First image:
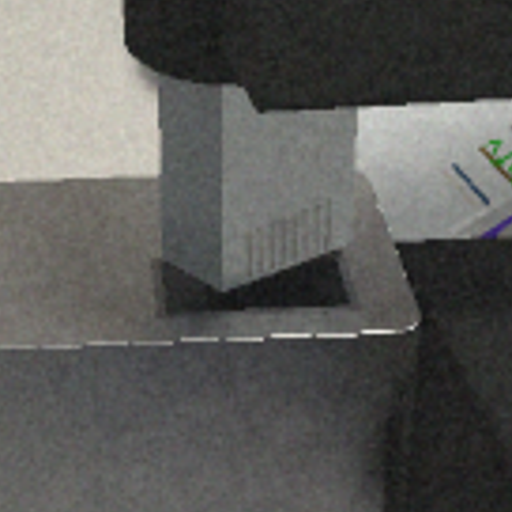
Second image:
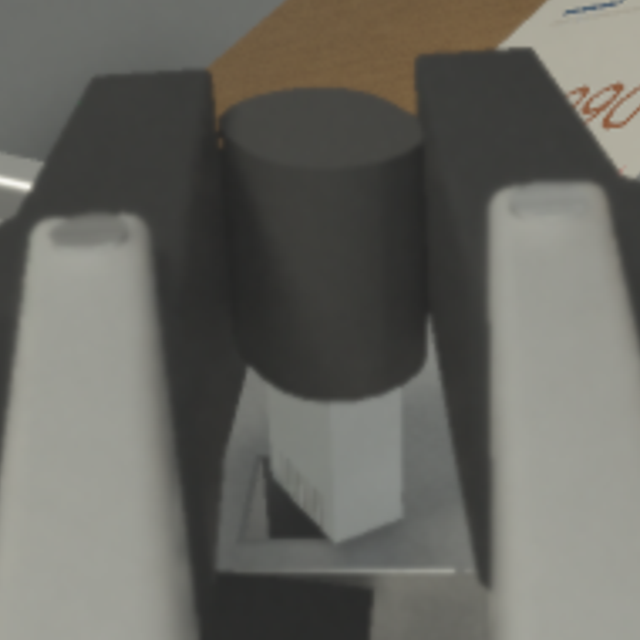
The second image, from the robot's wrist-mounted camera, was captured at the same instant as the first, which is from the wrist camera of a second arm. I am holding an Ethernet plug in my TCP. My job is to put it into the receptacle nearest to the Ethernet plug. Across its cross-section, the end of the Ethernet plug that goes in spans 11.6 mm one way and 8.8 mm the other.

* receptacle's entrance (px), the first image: x=253, y=283
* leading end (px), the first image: x=256, y=253
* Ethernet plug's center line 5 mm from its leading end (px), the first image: x=257, y=186
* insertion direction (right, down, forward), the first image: [0.03, 0.83, 0.55]
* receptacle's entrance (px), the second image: x=293, y=497
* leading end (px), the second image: x=335, y=499
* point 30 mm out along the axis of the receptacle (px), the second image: x=269, y=189
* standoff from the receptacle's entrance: 0 mm
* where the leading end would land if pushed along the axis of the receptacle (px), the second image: x=335, y=501
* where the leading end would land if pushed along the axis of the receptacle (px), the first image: x=256, y=256

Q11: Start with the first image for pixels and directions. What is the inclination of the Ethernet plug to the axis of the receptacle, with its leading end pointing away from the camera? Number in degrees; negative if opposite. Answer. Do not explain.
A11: -1

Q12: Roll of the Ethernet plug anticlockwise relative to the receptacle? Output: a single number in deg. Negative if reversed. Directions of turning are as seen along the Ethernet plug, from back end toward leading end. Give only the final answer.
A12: 34

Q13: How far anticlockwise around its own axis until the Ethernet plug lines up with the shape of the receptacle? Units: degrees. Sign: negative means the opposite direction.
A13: -34

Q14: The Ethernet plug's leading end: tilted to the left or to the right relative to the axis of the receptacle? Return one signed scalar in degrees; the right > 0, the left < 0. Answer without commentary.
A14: 0

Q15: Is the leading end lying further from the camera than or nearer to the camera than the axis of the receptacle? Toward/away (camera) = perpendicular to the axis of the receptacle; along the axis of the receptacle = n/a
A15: further

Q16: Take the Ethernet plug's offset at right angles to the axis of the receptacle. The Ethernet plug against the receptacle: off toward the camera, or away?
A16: away

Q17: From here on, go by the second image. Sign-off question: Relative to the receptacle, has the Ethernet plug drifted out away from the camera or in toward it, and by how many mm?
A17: In toward the camera, 1 mm

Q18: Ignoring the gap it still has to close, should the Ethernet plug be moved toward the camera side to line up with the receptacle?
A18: No
